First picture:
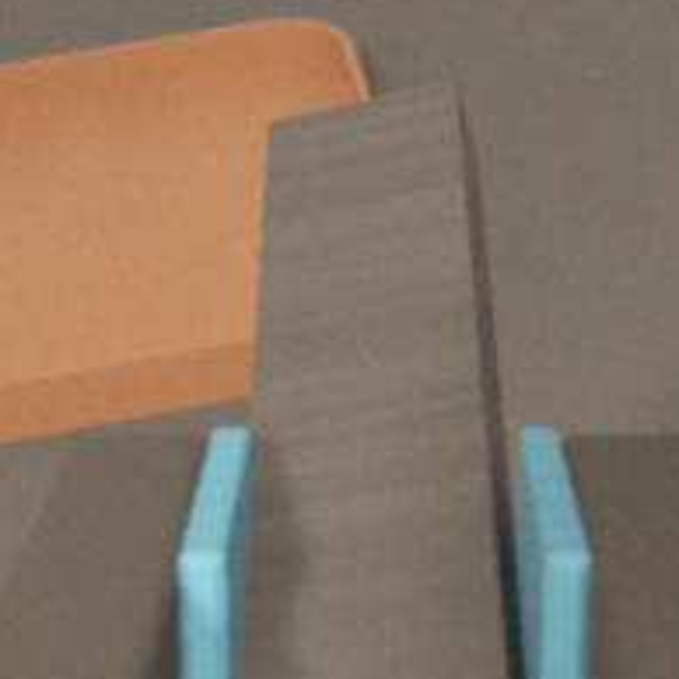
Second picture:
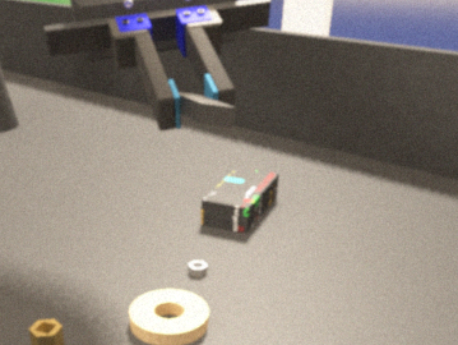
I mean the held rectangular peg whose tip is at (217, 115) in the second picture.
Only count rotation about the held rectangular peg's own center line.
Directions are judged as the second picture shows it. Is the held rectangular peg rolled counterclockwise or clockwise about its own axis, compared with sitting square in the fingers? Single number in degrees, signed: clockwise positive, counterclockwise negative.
15
